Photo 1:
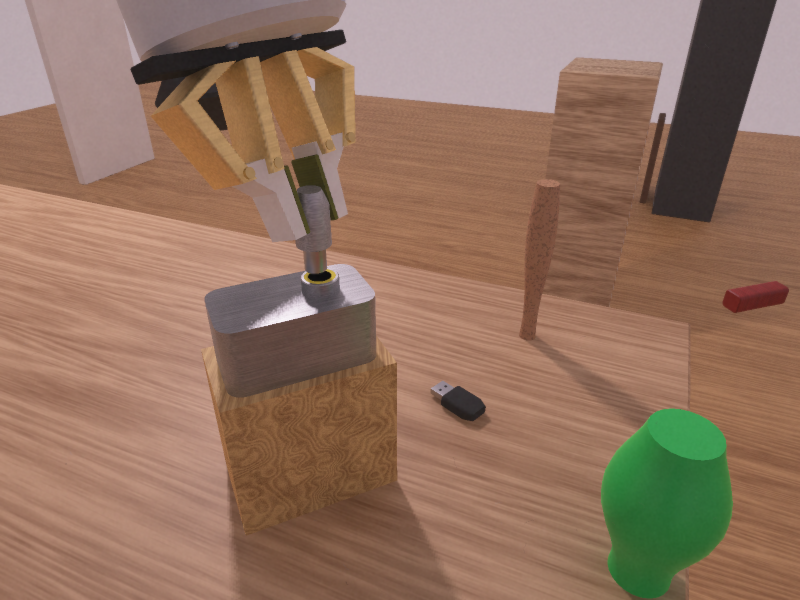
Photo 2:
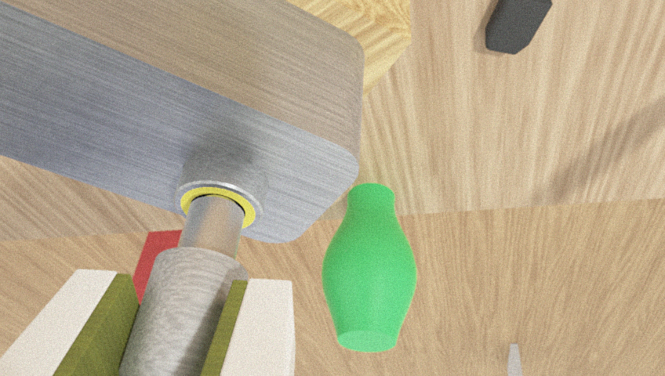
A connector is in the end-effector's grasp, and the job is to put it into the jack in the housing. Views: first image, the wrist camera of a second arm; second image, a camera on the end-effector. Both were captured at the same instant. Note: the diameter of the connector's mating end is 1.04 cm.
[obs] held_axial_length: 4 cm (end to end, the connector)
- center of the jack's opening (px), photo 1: (319, 276)
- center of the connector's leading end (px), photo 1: (316, 271)
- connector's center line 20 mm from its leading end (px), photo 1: (312, 231)
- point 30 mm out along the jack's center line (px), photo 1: (314, 215)
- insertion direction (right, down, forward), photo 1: [0.00, 0.86, 0.52]
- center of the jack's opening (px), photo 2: (218, 209)
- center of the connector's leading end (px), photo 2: (218, 206)
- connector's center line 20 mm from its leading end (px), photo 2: (193, 302)
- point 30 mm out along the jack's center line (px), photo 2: (179, 361)
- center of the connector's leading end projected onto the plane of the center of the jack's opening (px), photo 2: (220, 201)
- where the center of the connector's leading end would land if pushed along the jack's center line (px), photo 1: (316, 273)

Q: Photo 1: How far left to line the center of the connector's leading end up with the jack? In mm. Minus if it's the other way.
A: -1.4

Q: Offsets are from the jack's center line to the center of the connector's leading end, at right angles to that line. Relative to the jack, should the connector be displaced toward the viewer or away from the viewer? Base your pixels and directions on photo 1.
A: Toward the viewer

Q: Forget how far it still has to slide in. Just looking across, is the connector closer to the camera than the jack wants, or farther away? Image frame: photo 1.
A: farther away
